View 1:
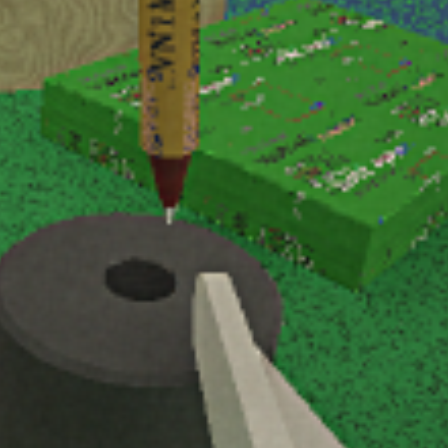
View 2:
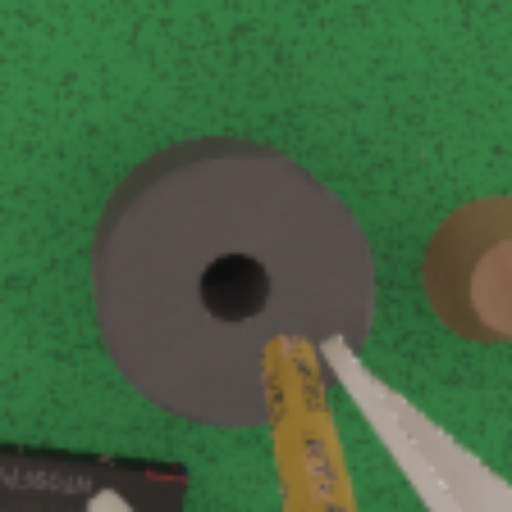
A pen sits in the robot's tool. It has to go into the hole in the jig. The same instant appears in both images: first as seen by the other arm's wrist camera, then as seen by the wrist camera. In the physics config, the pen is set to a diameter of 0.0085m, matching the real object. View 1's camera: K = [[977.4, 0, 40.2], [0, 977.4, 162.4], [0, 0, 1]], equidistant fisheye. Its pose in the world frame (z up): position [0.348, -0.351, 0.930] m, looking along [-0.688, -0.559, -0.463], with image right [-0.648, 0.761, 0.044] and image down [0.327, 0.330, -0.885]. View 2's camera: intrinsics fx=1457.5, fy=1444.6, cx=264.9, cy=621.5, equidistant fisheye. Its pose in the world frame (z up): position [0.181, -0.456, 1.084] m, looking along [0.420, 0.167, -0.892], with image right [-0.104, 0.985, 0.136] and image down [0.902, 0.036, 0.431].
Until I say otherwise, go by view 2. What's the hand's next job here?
Swing the pen's back end 4.6 degrees right and 3.7 degrees up in the image, pivoting on its leading end. Move the pen 6.0 mm left and 4.5 mm up in the image. Then guide it straight in.
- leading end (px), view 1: (169, 222)
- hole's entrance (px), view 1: (140, 278)
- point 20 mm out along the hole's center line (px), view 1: (152, 172)
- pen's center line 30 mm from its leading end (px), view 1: (169, 37)
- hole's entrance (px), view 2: (235, 288)
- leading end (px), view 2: (282, 333)
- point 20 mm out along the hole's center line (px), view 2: (249, 315)
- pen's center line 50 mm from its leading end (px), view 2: (307, 449)
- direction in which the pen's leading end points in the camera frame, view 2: [-0.06, -0.49, 0.87]
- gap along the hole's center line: 15.2 mm
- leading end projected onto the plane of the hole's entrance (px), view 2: (269, 312)
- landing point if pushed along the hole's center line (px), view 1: (158, 304)

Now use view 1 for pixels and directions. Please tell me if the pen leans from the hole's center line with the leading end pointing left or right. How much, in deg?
right, 5.7 degrees

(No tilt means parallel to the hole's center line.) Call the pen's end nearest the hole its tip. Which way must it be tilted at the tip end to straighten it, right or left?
left
